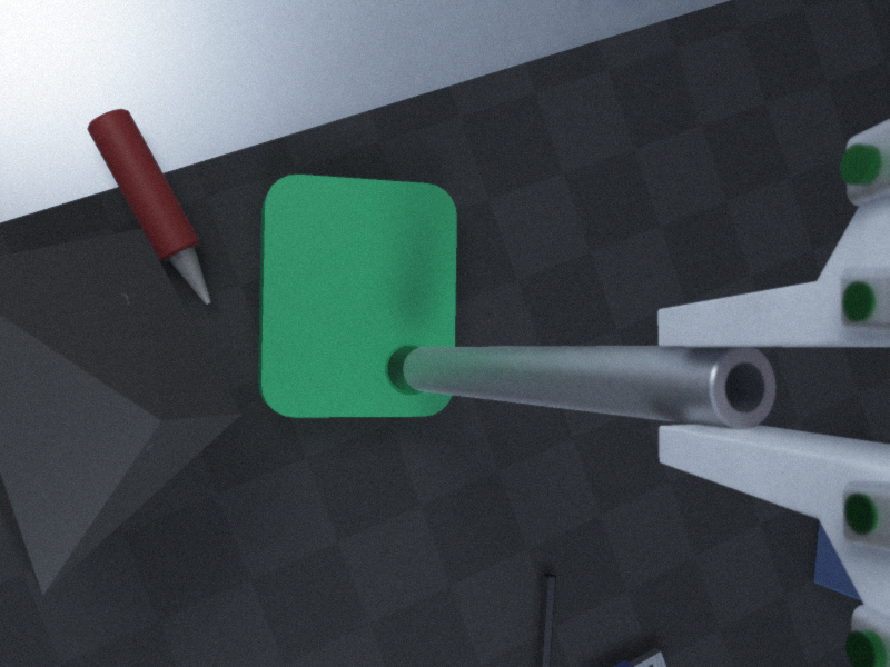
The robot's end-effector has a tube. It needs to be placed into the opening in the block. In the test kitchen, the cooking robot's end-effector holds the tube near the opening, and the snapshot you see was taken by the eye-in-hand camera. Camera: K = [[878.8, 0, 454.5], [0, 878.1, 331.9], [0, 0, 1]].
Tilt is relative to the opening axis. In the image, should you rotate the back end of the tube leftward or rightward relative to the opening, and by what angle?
Leftward, 7°
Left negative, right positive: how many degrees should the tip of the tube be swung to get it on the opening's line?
7°
